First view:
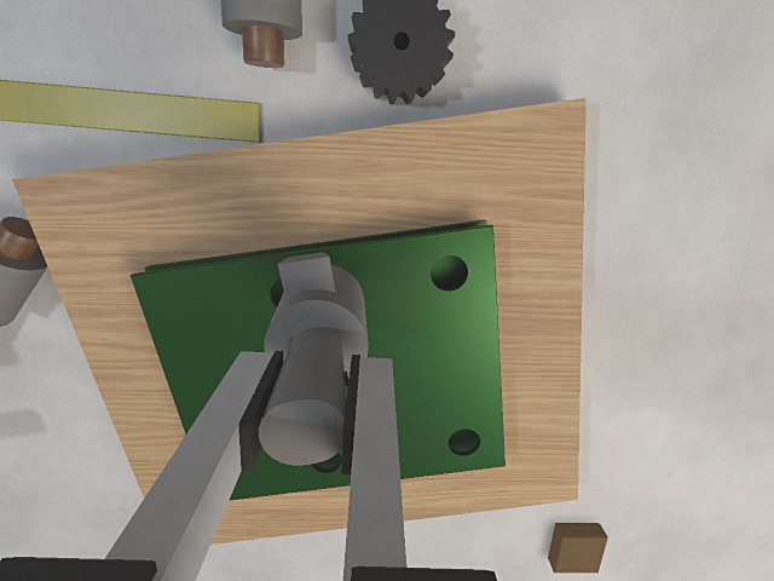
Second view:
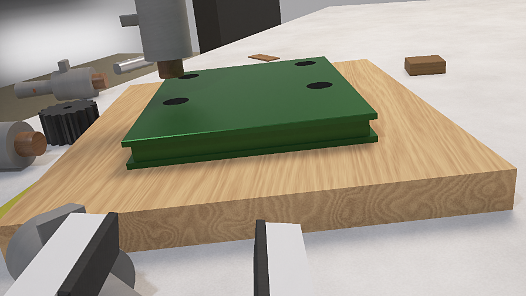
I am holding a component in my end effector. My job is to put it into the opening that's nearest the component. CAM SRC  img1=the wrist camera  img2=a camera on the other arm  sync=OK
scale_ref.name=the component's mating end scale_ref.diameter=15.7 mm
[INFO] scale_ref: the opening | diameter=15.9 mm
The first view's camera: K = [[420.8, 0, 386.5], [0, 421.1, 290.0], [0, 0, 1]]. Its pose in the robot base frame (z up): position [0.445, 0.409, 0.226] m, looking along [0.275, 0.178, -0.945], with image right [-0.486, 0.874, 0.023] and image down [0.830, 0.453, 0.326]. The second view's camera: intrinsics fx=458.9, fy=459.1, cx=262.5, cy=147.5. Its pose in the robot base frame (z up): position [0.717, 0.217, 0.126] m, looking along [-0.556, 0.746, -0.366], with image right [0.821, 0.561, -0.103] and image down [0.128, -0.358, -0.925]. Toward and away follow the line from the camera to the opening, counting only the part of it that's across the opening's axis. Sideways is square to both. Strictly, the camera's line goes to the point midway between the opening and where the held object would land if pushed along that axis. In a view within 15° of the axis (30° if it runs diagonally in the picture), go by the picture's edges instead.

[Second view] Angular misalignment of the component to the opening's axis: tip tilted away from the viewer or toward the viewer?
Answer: Toward

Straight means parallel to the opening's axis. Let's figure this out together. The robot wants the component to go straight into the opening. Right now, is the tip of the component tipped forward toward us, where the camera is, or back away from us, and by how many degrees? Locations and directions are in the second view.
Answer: Forward toward us, 3 degrees.

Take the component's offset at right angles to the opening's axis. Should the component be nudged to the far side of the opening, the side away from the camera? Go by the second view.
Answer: No

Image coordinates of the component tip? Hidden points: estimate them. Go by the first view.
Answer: [325, 292]

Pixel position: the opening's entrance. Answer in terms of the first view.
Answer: [288, 295]

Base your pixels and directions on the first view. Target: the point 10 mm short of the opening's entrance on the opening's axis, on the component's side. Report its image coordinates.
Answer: [283, 303]

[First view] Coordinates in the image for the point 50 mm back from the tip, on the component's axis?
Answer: [316, 350]

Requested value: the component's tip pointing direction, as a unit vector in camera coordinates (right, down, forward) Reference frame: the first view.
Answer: [-0.08, -0.33, 0.94]

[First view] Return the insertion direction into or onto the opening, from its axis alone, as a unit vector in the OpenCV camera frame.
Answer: [-0.02, -0.33, 0.94]

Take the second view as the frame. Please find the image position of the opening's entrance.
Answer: [175, 101]

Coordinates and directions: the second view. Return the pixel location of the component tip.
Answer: [172, 76]

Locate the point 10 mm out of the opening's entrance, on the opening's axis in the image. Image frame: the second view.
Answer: [173, 85]

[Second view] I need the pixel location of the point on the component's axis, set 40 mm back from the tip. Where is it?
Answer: [161, 10]

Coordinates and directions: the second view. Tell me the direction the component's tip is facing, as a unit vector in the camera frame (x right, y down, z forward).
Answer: [0.09, 0.95, 0.31]

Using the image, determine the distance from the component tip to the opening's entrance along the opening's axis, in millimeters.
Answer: 12 mm

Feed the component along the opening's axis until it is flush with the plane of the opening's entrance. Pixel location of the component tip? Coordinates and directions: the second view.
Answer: [175, 94]

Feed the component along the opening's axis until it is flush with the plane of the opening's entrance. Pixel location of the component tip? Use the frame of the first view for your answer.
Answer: [328, 283]

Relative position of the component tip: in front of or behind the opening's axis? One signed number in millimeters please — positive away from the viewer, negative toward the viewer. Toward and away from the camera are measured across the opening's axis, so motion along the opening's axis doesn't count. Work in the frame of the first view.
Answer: -13

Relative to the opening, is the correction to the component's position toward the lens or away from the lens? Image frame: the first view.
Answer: Away from the lens

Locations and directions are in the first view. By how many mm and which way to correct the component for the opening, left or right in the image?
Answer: 13 mm left
